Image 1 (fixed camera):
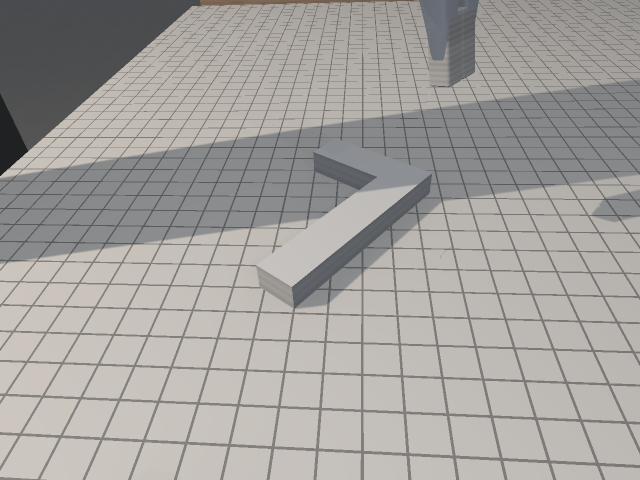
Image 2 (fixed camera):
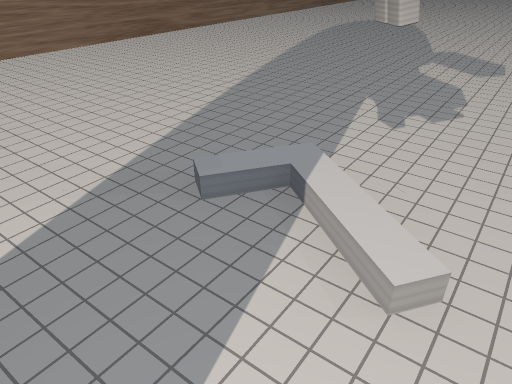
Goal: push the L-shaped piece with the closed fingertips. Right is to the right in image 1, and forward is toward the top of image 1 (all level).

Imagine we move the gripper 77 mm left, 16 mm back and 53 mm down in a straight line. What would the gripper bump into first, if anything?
Nothing
